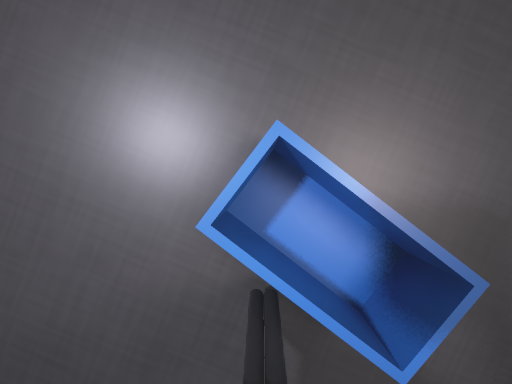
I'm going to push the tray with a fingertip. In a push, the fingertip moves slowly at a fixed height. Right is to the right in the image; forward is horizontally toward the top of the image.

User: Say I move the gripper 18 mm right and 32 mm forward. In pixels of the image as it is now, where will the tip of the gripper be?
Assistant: (300, 242)

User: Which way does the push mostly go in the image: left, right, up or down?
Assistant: up

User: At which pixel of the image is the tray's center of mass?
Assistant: (323, 238)

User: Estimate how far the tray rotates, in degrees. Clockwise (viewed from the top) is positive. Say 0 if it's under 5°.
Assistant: 17

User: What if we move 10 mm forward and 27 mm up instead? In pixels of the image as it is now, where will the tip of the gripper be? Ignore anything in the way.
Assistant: (263, 313)

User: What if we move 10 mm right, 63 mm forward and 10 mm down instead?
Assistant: (282, 178)

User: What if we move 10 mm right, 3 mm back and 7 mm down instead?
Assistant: (283, 305)

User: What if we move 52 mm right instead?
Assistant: (369, 307)
